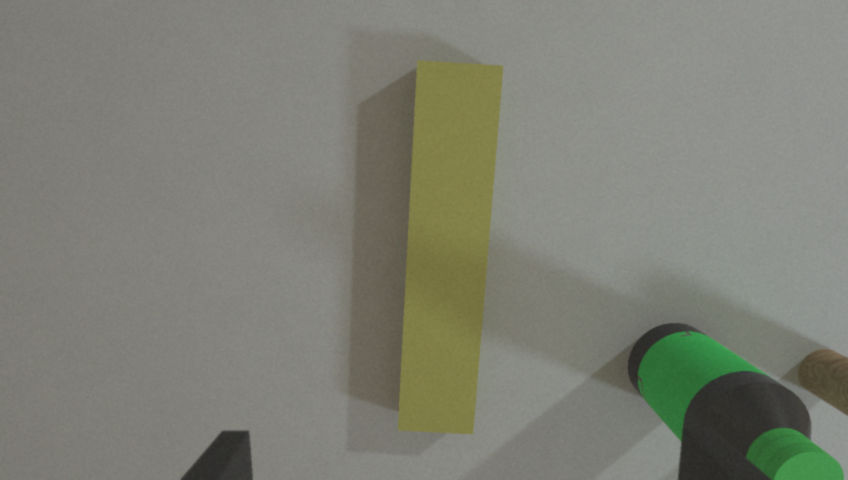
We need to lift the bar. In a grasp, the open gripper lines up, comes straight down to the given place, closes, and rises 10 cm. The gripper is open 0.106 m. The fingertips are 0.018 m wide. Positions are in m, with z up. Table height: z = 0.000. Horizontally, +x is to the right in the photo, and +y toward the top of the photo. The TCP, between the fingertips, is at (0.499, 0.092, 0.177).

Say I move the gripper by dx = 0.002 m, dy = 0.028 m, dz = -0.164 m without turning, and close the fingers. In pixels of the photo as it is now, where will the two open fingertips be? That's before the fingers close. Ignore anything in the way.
(351, 237) and (541, 236)

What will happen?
It's held firmly, and lifts cleanly.

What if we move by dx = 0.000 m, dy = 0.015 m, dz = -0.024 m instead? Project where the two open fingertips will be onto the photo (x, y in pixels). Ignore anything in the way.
(276, 366) and (642, 363)

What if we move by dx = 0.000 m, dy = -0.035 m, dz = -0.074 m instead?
(318, 428) and (579, 426)

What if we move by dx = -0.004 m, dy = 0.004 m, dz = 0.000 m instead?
(235, 448) and (665, 444)

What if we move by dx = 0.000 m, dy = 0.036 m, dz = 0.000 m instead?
(243, 324) and (694, 320)

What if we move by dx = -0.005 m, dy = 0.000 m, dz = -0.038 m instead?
(275, 391) and (604, 388)

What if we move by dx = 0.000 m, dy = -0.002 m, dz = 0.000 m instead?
(252, 471) and (678, 468)
